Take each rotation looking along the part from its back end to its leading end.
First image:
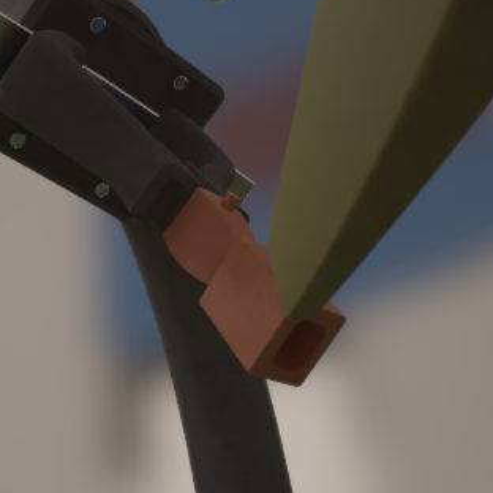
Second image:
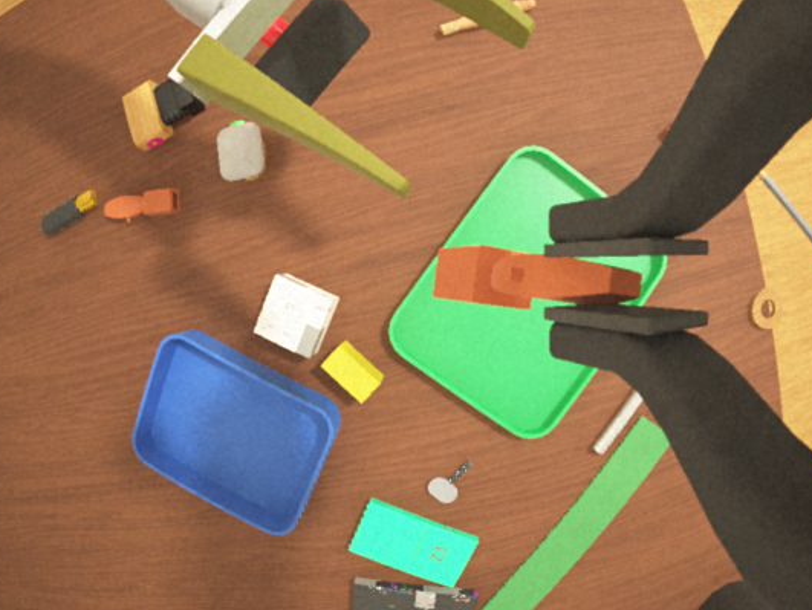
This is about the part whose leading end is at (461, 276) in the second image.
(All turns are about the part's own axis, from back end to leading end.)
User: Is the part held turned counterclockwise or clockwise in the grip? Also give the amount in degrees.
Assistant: 9° clockwise
